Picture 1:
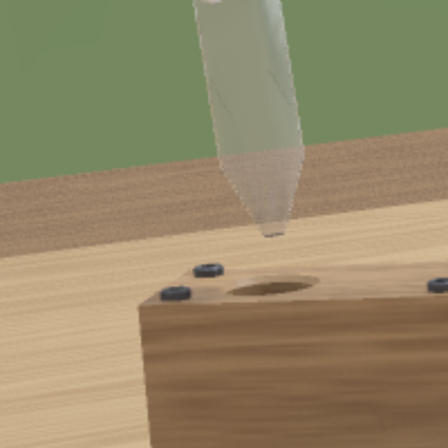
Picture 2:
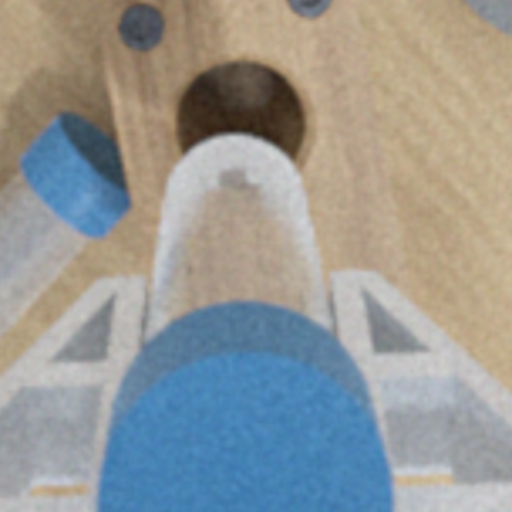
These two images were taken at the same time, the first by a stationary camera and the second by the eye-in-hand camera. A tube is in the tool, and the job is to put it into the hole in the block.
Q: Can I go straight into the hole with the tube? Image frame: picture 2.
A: Not yet. Swing the tube's back end 5° further from the camera, pivoting on its tip. Move the tube 1 mm to the right and 2 mm nearer to the camera. Then guide it straight in.
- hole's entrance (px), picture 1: (268, 285)
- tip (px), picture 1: (274, 235)
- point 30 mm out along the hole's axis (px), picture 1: (255, 122)
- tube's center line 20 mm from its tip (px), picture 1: (257, 127)
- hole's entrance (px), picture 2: (240, 127)
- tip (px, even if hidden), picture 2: (233, 174)
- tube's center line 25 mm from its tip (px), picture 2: (236, 241)
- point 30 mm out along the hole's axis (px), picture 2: (245, 219)
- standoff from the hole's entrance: 9 mm
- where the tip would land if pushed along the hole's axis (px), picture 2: (232, 147)
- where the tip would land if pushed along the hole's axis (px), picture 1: (278, 286)

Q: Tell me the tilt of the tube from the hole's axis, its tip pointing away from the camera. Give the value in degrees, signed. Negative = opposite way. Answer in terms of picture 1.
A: -2

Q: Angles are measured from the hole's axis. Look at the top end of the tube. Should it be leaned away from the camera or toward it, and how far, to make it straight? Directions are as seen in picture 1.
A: Toward the camera, 2 degrees
